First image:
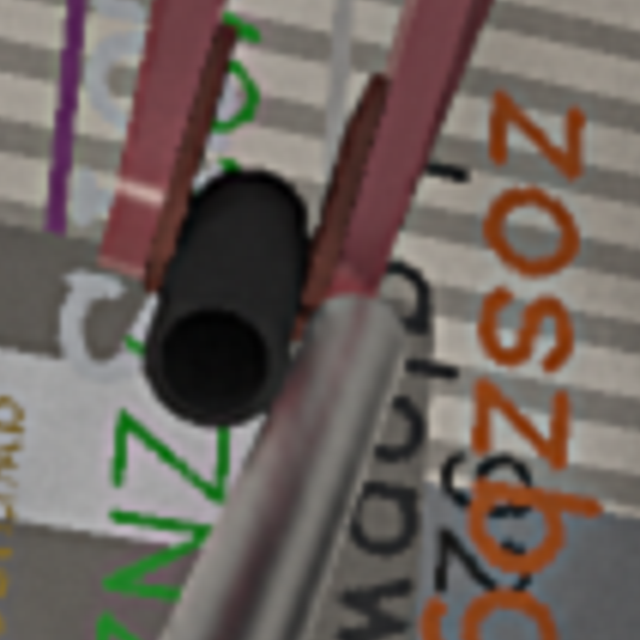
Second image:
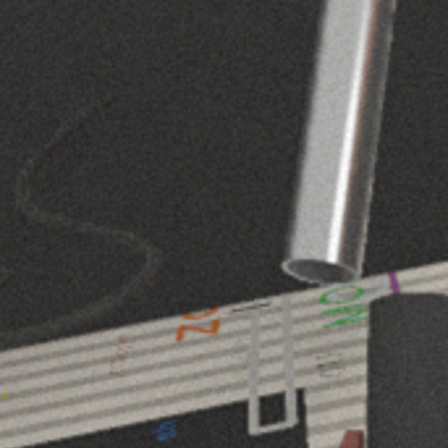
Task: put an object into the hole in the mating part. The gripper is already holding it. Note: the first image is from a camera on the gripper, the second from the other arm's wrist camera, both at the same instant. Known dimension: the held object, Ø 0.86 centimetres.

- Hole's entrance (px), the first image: (214, 361)
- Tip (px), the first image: (356, 344)
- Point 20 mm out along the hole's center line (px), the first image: (189, 457)
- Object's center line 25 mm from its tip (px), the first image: (307, 464)
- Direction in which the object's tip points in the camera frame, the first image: [0.14, -0.48, 0.87]
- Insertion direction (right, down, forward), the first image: [0.04, -0.49, 0.87]
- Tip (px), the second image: (321, 271)
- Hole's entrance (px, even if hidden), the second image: (421, 307)
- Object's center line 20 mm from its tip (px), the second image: (344, 107)
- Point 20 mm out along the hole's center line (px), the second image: (423, 146)
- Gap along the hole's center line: 2.3 mm
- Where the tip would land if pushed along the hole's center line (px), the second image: (320, 291)
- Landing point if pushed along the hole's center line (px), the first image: (357, 334)

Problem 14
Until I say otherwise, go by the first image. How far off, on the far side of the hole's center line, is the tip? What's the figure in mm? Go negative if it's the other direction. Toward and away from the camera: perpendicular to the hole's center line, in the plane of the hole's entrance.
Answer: -4.8

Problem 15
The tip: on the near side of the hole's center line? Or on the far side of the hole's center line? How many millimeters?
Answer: 4.8 mm to the near side

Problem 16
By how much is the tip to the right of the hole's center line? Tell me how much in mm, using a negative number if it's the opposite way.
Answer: 11.2

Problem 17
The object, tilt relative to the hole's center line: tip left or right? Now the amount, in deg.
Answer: 6 degrees right

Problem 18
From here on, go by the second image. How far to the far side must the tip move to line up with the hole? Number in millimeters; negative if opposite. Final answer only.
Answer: 4.7
